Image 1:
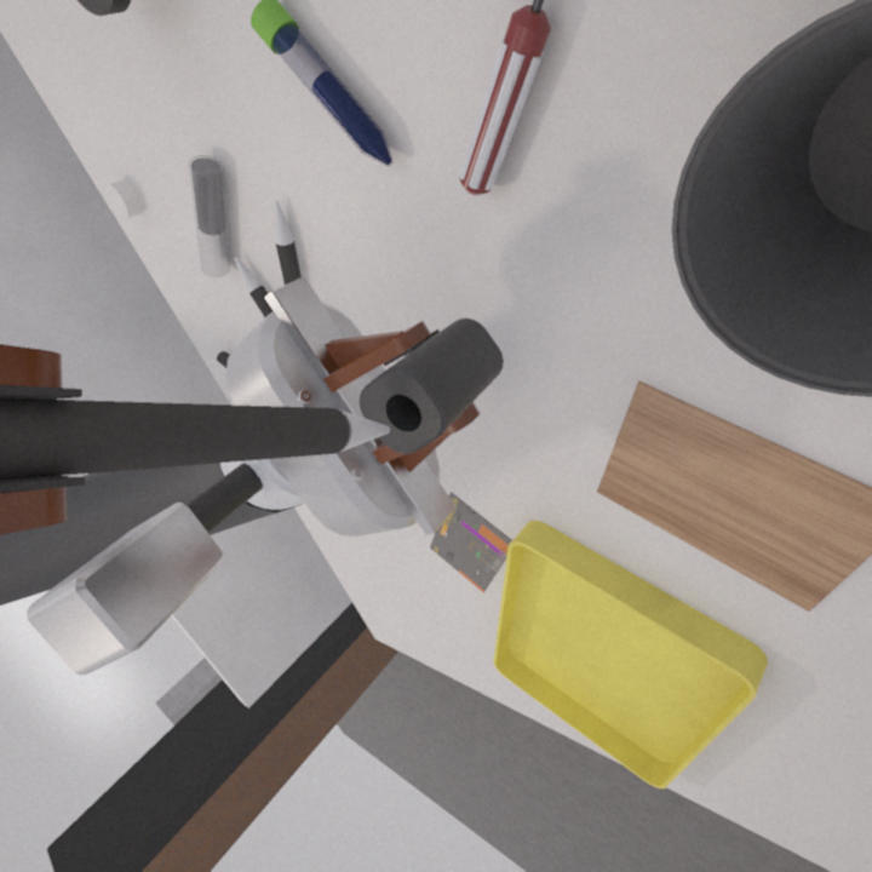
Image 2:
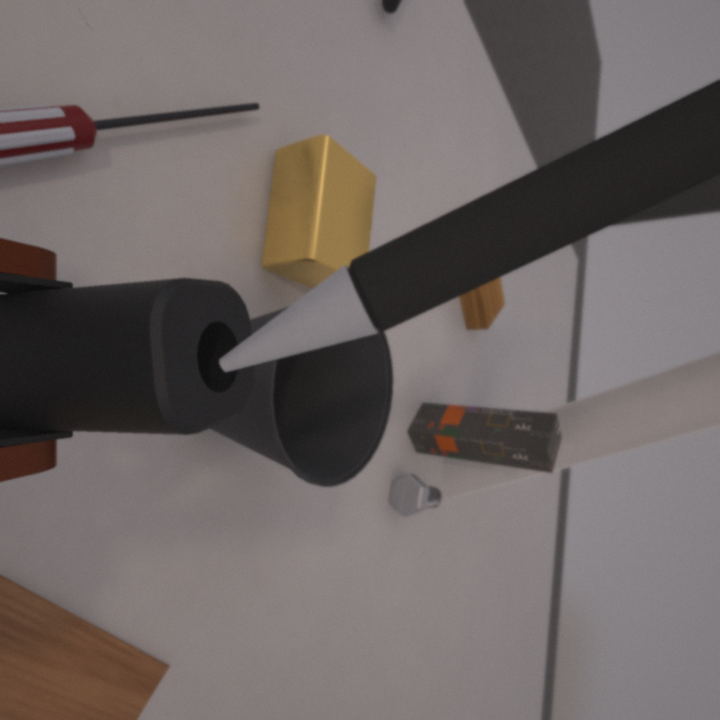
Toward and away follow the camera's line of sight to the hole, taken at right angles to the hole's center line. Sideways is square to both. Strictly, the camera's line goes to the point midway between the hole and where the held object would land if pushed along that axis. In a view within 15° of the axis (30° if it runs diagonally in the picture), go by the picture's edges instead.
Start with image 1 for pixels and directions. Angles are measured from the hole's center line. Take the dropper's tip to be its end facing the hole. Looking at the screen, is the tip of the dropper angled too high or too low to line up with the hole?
Too low
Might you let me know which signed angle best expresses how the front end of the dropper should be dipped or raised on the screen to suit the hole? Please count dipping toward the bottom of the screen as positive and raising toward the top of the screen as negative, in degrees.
-20.9°
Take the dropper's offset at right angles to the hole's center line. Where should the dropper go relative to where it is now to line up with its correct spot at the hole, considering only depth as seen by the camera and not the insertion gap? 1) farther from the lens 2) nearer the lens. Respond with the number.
2
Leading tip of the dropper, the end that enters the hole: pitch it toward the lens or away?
Toward the lens
